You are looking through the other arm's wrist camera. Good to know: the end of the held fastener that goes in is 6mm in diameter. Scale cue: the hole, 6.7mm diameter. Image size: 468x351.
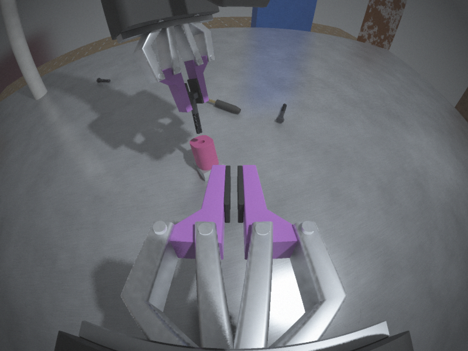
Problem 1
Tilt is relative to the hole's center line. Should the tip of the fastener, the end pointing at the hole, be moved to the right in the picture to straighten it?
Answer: Yes
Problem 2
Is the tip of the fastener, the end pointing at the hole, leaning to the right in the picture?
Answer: No
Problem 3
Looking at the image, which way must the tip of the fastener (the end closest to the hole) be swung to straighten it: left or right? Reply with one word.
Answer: right
